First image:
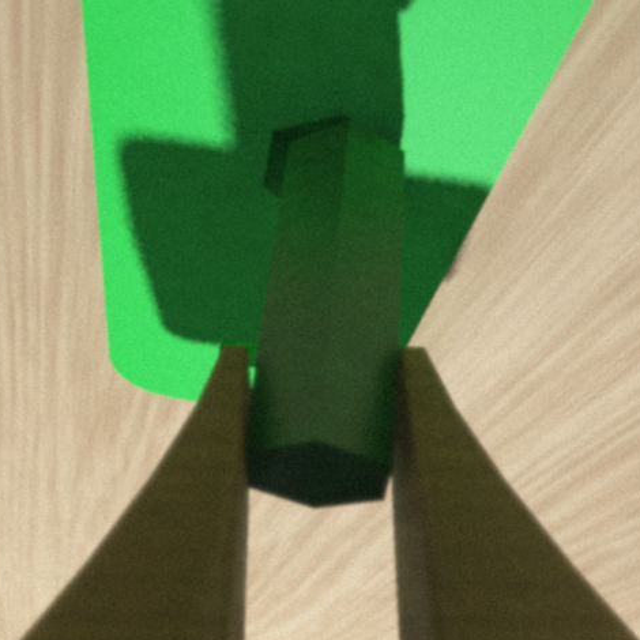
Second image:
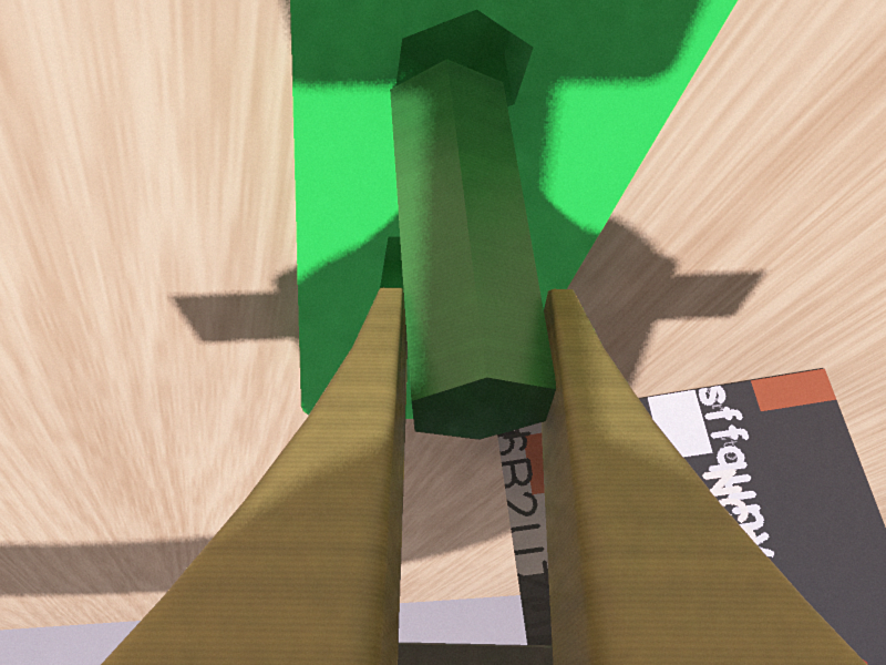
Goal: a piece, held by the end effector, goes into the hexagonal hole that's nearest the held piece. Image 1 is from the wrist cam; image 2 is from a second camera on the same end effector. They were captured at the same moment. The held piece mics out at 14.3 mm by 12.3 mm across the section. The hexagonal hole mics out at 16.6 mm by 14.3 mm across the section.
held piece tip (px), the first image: [345, 173]
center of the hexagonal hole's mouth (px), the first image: [328, 172]
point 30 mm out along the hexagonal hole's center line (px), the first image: [299, 393]
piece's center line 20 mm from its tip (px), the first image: [331, 319]
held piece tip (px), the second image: [446, 110]
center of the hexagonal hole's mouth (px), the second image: [461, 73]
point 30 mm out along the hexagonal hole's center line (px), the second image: [498, 305]
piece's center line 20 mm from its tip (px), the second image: [464, 256]
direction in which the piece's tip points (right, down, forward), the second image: [-0.08, -0.87, 0.48]
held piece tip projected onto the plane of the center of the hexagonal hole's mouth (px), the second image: [444, 92]
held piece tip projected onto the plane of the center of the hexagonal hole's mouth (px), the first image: [347, 155]
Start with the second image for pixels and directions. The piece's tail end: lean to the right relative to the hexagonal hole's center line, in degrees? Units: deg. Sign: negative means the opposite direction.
-1
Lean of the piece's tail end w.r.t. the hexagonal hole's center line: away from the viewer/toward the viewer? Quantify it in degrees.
toward, 1 degree
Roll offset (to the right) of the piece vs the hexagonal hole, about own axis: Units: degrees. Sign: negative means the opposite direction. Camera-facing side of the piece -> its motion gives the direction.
-10
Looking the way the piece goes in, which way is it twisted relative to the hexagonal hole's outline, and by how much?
Counterclockwise, 10°
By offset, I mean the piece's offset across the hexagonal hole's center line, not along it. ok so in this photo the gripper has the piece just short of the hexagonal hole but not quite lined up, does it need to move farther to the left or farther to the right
farther to the right
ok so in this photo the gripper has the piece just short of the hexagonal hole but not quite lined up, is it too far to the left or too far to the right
too far to the left
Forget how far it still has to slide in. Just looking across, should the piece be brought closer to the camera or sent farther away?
closer
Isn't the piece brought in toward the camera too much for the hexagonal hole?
No
